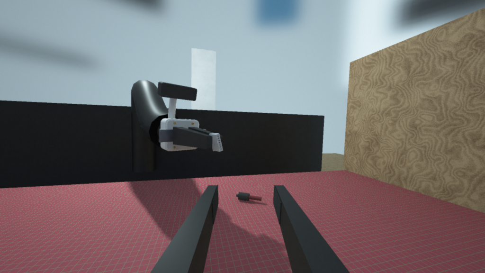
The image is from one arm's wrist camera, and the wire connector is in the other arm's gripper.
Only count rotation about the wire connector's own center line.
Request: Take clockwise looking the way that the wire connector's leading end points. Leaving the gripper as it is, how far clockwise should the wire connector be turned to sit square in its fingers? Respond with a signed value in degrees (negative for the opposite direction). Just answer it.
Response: -14
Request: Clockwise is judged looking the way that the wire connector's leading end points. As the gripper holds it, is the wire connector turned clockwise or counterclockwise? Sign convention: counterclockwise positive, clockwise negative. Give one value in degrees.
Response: -14
